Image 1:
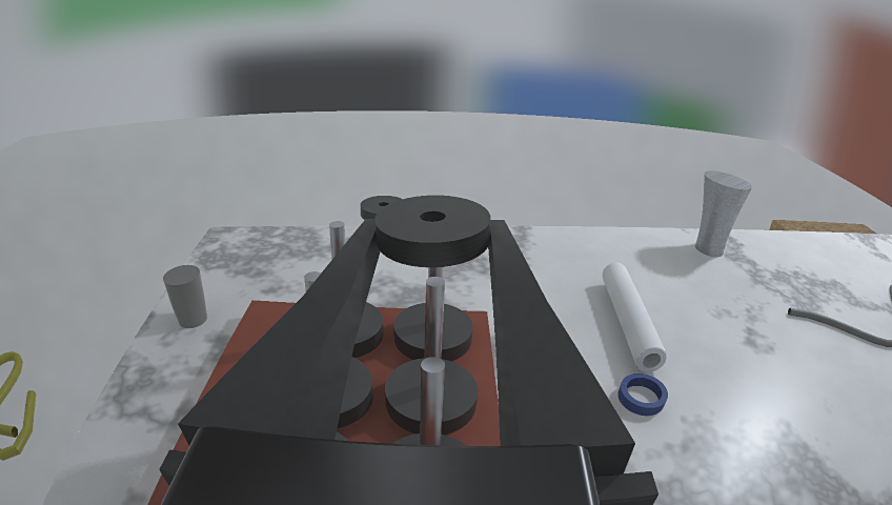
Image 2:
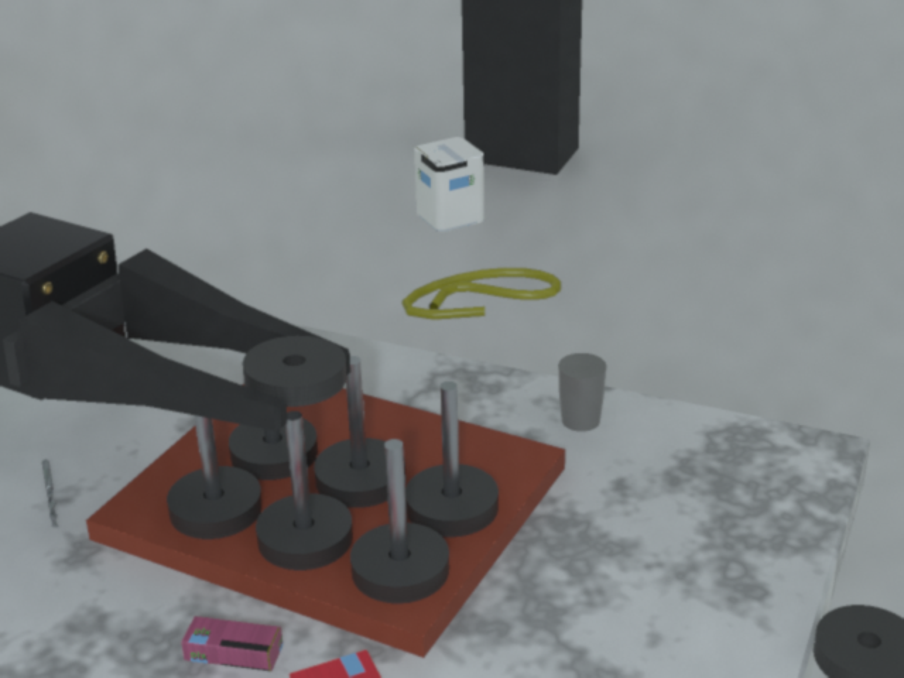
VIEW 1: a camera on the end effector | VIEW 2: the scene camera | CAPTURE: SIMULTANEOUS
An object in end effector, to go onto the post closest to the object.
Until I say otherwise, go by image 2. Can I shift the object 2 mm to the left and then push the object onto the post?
No. Tilt the object's rear end 2° nearer to the camera, pivoting on its lower end. Then make that move, and guide it straight on.
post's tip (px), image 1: [435, 281]
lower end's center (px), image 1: [433, 239]
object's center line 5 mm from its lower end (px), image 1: [432, 227]
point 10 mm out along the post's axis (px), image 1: [436, 257]
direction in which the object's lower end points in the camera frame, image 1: [0.01, 0.88, 0.47]
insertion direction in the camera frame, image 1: [-0.04, 0.88, 0.47]
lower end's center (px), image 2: [295, 380]
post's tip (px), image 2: [293, 415]
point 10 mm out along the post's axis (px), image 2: [291, 394]
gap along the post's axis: 16 mm
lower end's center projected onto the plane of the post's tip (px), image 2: [298, 414]
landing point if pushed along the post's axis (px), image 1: [431, 279]
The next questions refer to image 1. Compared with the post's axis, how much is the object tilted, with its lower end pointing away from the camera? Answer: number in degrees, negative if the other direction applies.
0
